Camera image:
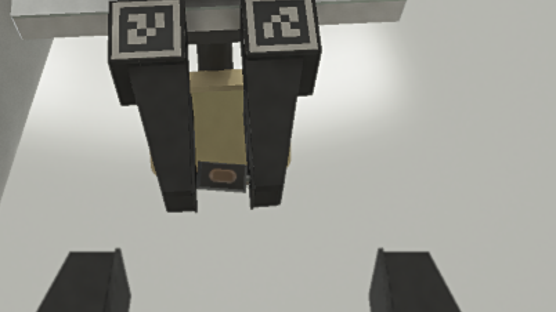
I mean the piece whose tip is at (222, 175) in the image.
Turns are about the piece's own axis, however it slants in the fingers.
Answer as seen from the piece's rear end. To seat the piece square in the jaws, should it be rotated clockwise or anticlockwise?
Clockwise
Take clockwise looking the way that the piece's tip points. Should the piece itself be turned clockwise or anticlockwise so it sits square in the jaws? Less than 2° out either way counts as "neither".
Clockwise
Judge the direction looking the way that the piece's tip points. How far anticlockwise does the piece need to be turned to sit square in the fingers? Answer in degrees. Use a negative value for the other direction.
-7.9
